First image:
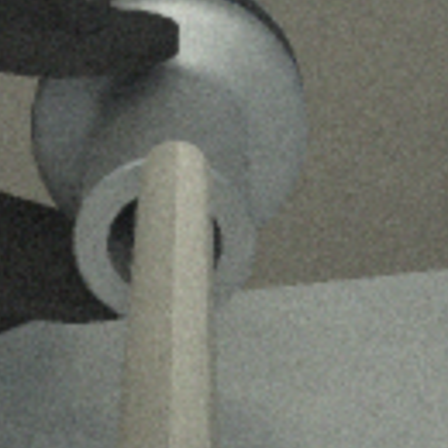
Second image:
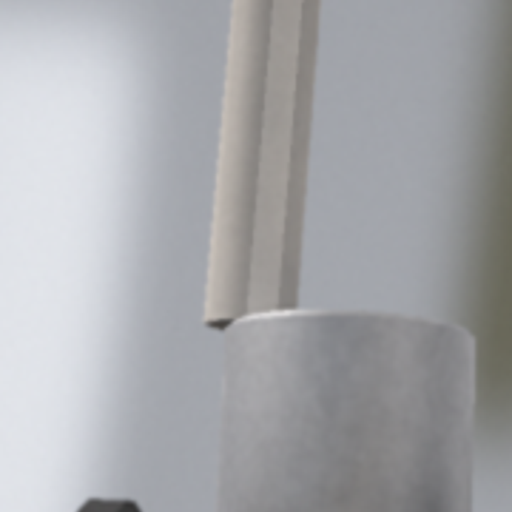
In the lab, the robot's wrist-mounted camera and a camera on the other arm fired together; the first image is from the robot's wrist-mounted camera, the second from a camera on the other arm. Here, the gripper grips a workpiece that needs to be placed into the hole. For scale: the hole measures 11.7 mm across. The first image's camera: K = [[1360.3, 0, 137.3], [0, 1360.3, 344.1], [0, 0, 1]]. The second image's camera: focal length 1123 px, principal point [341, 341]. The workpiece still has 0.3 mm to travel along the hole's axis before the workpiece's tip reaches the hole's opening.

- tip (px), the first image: [175, 174]
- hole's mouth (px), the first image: [164, 245]
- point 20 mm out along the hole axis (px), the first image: [161, 333]
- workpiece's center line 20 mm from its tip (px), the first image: [173, 261]
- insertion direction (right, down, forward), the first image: [0.03, -0.45, 0.89]
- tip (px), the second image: [249, 327]
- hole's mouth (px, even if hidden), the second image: [350, 332]
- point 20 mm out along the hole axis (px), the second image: [360, 78]
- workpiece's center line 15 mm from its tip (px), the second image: [265, 138]
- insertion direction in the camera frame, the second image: [-0.04, 0.99, -0.16]
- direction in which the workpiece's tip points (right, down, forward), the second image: [-0.07, 0.98, -0.16]
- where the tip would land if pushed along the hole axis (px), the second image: [249, 331]
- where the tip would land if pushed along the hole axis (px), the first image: [175, 174]
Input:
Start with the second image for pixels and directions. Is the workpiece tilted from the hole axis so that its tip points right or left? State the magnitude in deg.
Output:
2° left
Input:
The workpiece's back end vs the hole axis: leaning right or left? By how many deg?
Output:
2° right
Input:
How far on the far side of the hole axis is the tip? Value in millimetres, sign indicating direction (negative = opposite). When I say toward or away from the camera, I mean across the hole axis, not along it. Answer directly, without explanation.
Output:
+1.4
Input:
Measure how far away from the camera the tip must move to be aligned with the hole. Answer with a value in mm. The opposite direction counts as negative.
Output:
-1.4
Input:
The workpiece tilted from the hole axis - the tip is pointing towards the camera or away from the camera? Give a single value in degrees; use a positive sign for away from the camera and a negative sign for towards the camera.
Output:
0
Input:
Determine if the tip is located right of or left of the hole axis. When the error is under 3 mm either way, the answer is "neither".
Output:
left
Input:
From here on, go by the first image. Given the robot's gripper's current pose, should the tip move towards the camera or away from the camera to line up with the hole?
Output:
away
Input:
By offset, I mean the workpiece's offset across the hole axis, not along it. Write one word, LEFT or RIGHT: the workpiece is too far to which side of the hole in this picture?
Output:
RIGHT
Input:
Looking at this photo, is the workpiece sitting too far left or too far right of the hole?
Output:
It's sitting too far right.
